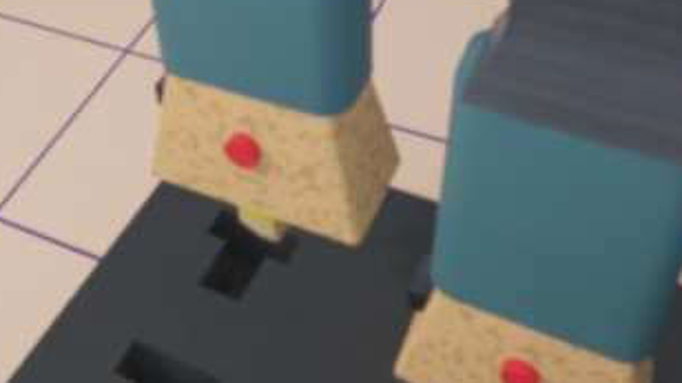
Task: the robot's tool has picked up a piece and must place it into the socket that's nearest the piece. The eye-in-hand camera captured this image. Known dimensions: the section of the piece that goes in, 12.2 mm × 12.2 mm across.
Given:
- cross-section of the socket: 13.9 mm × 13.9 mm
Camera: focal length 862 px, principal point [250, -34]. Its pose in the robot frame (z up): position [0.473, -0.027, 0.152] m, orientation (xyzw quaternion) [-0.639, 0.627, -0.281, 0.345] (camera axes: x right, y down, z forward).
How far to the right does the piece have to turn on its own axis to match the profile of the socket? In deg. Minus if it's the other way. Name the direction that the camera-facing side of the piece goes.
1
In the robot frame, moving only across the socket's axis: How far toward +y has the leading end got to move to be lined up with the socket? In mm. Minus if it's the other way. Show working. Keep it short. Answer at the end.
Move to the right ≈ -6.0 mm, along [0.09, -1.00, -0.04]
Move away from the viewer ≈ 3.2 mm, along [0.99, 0.09, -0.06]
y: -6.0 × -1.0 + 3.2 × 0.09 = 6.3 mm
Answer: 6.3
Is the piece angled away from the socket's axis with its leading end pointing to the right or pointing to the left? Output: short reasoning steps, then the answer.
Leading end at [280, 222]
30 mm back along its center line: [264, 54]
If it were straight, that would be at [274, 57]
The difference has a component of 10.1 px to the left
At about 8.21 px/mm, that's 10.1 / 8.21 = 1.2 mm
Its rear end leans asin(1.2 / 30) = 2° that way, so its leading end points to the right
Answer: right
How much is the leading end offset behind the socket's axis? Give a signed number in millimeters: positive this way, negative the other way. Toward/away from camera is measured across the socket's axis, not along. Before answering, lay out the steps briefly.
Leading end at [280, 222], socket at [240, 256]
Gap along the axis ≈ 11.1 mm
Pushed straight in, it lands at [281, 272]
Its miss has a component of 17.8 px toward the viewer
Scale that way ≈ 5.63 px/mm
Offset = 17.8 / 5.63 = 3.2 mm
Answer: -3.2
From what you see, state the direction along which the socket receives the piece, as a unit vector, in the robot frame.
[-0.07, 0.03, -1.00]
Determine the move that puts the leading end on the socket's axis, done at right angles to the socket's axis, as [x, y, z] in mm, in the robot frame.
[2.6, 6.3, 0.0]
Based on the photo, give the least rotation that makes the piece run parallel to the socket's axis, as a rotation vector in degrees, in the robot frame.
[2, -1, 0]
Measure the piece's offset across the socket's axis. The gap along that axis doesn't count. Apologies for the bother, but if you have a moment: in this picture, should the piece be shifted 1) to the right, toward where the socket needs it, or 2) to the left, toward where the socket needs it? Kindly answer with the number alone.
2
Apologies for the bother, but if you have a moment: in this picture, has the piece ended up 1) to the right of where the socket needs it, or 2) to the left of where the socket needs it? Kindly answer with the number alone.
1
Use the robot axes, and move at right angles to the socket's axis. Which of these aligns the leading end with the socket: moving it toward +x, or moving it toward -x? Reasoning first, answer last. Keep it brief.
Move to the right ≈ -6.0 mm, along [0.09, -1.00, -0.04]
Move away from the viewer ≈ 3.2 mm, along [0.99, 0.09, -0.06]
x: -6.0 × 0.09 + 3.2 × 0.99 = 2.6 mm
Answer: +x
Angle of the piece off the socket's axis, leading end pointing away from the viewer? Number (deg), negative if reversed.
-1
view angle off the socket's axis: 38°
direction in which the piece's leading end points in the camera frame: [0.08, 0.84, 0.53]
